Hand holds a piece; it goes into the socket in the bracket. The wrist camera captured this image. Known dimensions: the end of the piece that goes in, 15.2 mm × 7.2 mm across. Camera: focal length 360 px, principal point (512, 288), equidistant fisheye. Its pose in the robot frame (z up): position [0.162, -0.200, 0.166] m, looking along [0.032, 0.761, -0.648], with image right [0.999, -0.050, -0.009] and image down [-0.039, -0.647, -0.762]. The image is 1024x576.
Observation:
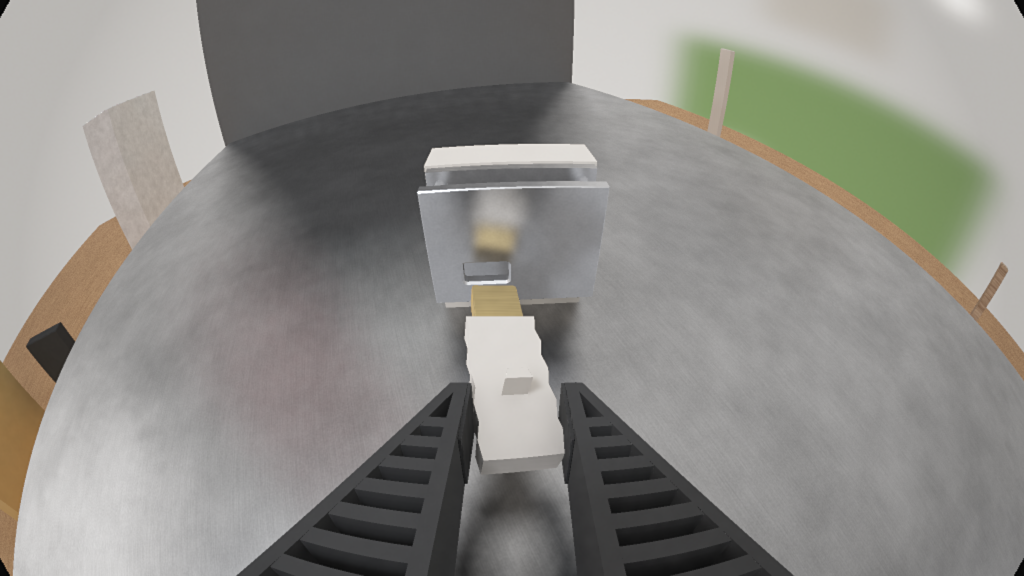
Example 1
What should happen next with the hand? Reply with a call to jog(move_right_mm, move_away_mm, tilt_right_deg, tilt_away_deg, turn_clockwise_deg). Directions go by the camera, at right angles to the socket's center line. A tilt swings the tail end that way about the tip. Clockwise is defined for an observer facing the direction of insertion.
jog(-2.5, 0.0, -6, 0, -9)
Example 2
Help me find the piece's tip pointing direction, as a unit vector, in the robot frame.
[-0.10, 1.00, 0.00]
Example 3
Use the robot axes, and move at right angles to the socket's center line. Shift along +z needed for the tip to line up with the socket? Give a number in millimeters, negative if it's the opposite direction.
0
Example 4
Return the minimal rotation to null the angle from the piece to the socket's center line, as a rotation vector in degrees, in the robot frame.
[0, 0, -6]
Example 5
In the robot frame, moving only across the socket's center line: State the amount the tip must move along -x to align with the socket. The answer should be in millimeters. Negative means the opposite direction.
2
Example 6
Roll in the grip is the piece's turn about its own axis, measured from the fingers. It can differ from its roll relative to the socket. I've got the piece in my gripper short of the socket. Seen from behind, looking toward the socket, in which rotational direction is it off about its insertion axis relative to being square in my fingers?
Clockwise
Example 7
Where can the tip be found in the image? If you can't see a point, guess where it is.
(493, 293)
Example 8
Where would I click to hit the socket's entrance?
(486, 273)
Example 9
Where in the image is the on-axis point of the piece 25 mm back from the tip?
(502, 348)
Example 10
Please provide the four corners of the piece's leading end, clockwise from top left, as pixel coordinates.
(472, 285), (514, 285), (512, 300), (471, 300)
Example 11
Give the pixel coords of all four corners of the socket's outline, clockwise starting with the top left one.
(462, 264), (508, 262), (509, 281), (464, 283)
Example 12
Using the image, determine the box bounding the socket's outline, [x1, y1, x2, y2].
[462, 262, 509, 283]
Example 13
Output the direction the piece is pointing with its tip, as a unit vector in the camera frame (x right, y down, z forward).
[-0.15, -0.64, 0.75]
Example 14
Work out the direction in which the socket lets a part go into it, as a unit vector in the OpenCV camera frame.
[-0.05, -0.65, 0.76]
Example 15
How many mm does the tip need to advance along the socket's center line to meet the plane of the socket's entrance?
11 mm
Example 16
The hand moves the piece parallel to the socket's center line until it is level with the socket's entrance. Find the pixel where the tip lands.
(492, 273)
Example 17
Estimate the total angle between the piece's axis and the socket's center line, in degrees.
6
